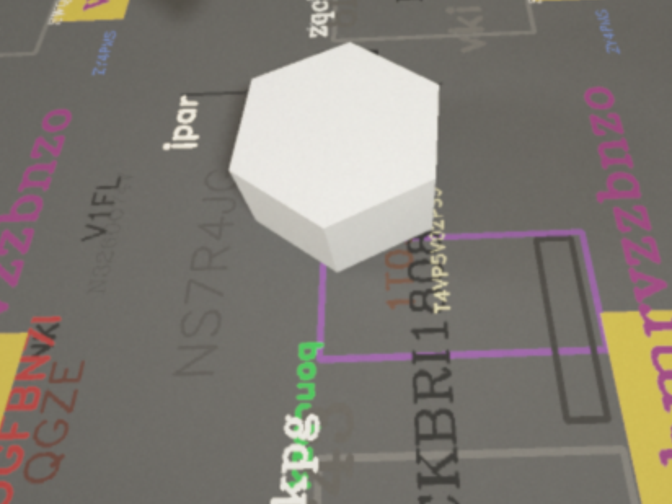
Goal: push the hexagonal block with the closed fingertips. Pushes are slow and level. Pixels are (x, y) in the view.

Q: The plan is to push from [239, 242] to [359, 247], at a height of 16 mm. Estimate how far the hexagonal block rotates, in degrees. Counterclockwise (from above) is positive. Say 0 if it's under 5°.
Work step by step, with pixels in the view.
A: In the view, it goes mostly right.
The center of mass is at [343, 155].
The push's line passes below the center of mass.
Pushing right, below the center of mass, turns it counterclockwise.
Answer: 22
